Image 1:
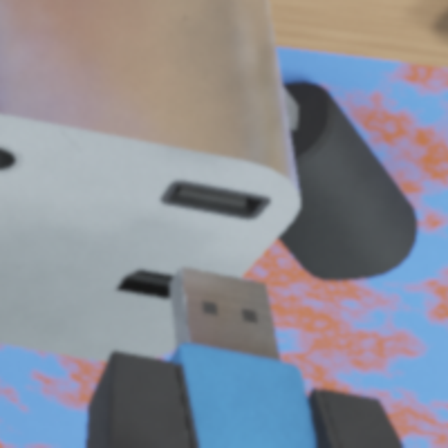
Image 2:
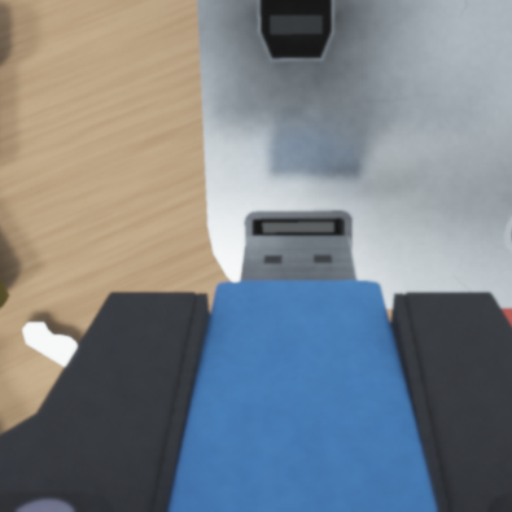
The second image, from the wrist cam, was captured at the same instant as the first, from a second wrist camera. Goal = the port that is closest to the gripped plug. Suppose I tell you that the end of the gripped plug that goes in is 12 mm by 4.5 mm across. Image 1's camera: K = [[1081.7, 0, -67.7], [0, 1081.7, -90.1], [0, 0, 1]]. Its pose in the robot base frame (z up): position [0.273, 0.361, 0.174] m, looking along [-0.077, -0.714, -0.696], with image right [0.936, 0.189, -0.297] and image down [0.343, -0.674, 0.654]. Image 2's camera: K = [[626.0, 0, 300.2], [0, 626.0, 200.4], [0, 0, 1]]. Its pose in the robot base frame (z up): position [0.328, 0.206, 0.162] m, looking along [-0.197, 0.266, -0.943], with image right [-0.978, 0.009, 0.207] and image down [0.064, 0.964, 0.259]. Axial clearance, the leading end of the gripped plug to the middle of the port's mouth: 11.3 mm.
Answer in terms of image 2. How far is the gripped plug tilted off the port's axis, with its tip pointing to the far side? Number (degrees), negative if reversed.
-8

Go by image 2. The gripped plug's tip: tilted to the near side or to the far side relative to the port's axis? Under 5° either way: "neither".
near side

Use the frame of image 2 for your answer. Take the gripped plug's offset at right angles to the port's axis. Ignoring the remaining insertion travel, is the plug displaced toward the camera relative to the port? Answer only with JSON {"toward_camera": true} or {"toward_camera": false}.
{"toward_camera": true}

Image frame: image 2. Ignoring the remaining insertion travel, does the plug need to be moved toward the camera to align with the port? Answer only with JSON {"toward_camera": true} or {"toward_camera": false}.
{"toward_camera": false}
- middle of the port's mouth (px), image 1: (214, 200)
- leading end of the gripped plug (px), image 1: (217, 282)
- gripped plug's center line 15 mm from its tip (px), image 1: (233, 390)
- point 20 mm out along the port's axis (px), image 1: (228, 342)
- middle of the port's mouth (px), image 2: (298, 235)
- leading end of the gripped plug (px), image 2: (297, 252)
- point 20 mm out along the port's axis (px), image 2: (297, 297)
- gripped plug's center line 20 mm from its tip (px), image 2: (299, 362)
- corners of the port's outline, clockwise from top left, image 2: (251, 218), (344, 217), (344, 252), (252, 253)
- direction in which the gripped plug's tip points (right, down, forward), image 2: [-0.01, -0.40, 0.92]
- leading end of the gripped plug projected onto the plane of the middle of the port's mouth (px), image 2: (297, 223)
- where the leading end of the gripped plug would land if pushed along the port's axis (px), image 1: (210, 206)
